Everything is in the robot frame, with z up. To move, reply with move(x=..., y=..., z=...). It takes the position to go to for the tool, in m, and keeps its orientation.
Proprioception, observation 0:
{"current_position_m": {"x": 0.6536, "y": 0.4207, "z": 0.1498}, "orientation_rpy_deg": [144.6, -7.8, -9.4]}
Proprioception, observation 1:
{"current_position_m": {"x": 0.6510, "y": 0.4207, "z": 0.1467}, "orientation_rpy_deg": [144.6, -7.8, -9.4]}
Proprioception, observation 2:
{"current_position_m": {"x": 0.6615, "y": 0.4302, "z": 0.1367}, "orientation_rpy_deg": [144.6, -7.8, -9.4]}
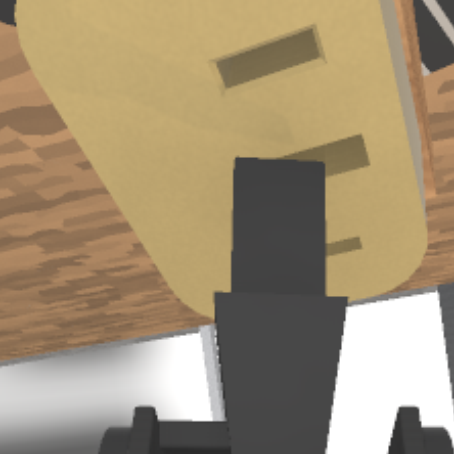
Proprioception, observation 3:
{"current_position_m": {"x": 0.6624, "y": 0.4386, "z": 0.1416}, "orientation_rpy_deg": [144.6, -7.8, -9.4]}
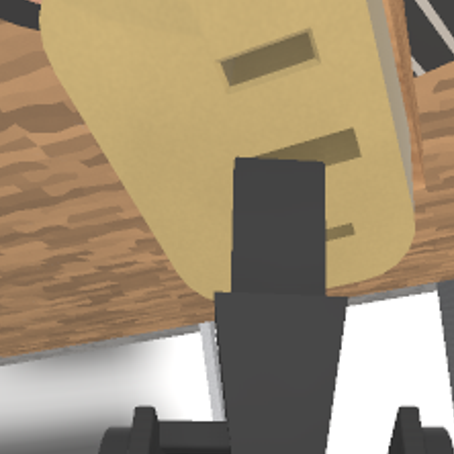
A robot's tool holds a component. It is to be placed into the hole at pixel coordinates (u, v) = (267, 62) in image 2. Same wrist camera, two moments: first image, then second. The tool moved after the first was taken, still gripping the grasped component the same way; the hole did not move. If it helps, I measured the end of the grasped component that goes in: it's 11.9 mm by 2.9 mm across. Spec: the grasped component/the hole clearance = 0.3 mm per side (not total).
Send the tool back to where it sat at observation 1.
move(x=0.6510, y=0.4207, z=0.1467)
